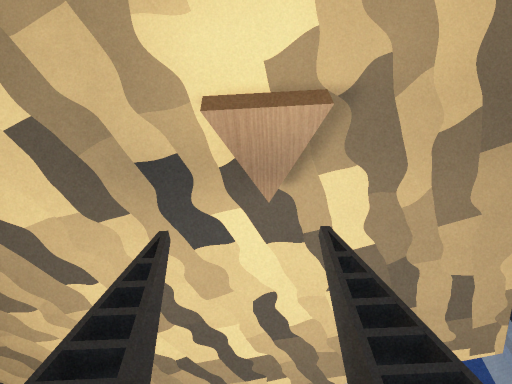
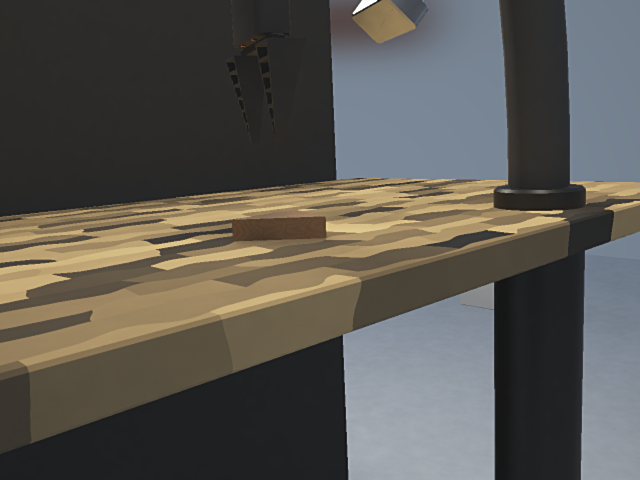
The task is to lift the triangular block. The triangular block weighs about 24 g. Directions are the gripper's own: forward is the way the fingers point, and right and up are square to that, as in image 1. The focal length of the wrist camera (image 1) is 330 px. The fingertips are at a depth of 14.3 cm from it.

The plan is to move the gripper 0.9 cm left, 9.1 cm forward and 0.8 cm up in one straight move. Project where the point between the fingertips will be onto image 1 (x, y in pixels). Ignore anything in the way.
[226, 115]

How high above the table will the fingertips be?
-1.4 cm

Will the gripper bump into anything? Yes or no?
Yes
